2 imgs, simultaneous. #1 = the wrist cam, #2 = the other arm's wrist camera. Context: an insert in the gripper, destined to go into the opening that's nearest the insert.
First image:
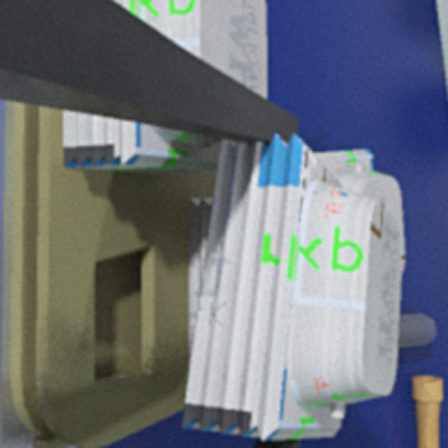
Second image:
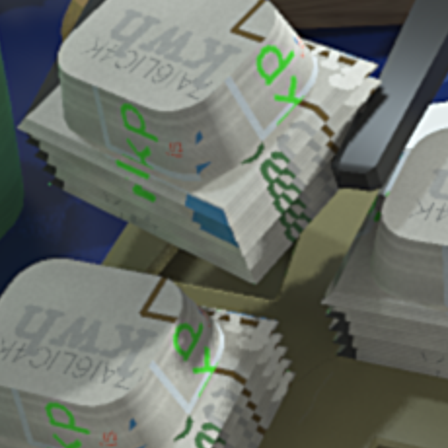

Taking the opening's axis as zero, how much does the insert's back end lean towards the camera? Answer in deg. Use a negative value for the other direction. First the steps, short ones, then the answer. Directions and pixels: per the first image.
If it were straight, the insert would be seen about 59° from end-on
It's seen about 63° from end-on
Its back end leans 63 - 59 = 4° away from the camera, so its leading end points towards the camera
=> -4
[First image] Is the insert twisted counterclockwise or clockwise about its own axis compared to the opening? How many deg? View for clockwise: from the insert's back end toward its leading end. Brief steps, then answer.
Across its leading end, its midline runs from (209, 342) to (223, 237)
Matched to the opening, that would run from (216, 342) to (217, 236)
So it's rolled about 16° clockwise
=> clockwise, 16°
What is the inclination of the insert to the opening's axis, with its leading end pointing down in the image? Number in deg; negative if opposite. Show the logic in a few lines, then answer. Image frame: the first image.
Leading end at (216, 289)
30 mm back along its center line: (343, 296)
If it were straight, that would be at (339, 295)
The difference has a component of 0.3 px down in the image
At about 4.82 px/mm, that's 0.3 / 4.82 = 0.1 mm
Its back end leans asin(0.1 / 30) = 0° that way
=> 0
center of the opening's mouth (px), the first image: (125, 316)
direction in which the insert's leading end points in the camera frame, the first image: [-0.92, 0.02, 0.39]
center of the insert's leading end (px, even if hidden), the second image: (226, 182)
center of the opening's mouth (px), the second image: (228, 252)
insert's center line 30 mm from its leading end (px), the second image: (180, 72)
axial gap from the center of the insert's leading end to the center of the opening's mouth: 24.6 mm
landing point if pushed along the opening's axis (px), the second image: (254, 263)
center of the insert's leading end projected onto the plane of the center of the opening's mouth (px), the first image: (130, 284)
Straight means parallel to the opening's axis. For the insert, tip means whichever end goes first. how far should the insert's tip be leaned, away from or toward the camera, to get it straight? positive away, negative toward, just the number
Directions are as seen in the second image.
-3°
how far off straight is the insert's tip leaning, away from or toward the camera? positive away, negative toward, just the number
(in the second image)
+3°
